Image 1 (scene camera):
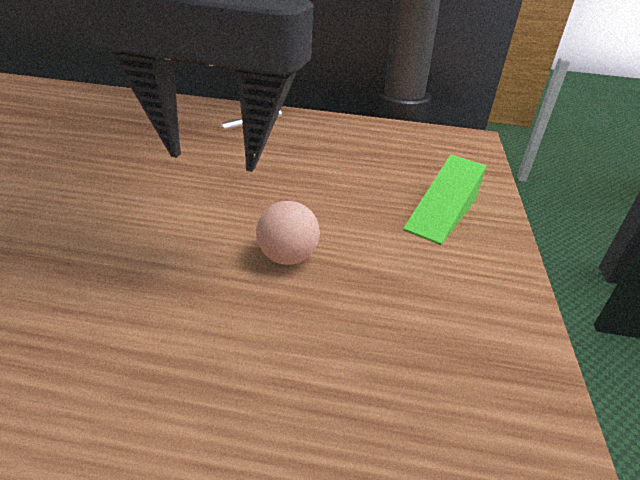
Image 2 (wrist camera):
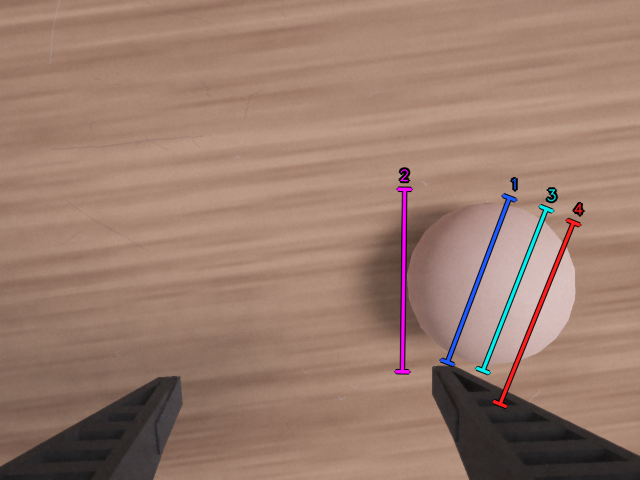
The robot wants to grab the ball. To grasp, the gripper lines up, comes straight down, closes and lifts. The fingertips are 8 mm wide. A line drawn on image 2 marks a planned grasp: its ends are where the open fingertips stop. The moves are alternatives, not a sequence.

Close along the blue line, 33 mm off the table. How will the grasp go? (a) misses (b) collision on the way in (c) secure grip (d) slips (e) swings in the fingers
c

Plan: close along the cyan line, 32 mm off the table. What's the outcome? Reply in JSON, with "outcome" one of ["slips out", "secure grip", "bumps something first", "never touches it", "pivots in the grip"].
{"outcome": "secure grip"}
